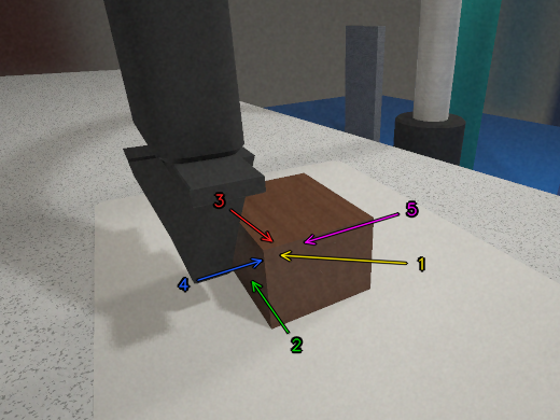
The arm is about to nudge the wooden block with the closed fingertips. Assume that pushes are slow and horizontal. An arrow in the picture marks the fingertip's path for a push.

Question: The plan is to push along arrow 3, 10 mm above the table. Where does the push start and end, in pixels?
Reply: From (231, 210) to (271, 240)

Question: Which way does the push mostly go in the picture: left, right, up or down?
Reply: right

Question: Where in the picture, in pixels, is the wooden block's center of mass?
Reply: (290, 239)

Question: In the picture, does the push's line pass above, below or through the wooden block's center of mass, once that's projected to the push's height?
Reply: Through it

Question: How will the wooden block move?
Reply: It slides along with almost no turn.
